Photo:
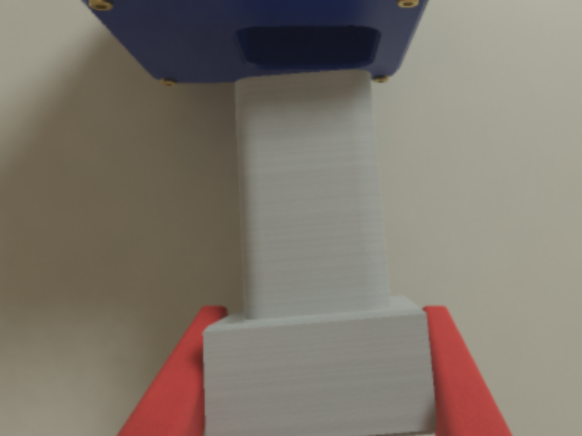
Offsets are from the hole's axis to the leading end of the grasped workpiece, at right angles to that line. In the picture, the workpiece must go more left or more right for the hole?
More right
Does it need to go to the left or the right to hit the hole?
right
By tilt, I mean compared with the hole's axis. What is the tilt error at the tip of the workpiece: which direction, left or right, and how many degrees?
Left, 3°
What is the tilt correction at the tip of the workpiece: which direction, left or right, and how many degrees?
Right, 3°
